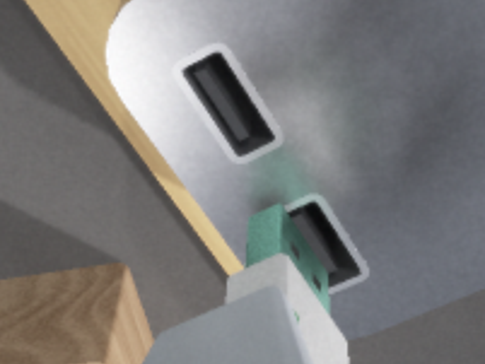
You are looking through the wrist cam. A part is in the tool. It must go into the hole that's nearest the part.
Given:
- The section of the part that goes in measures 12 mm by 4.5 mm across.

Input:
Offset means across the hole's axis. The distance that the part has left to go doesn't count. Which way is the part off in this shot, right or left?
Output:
It's off to the left.
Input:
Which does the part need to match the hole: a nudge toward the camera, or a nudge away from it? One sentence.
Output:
It needs a nudge away from the camera.
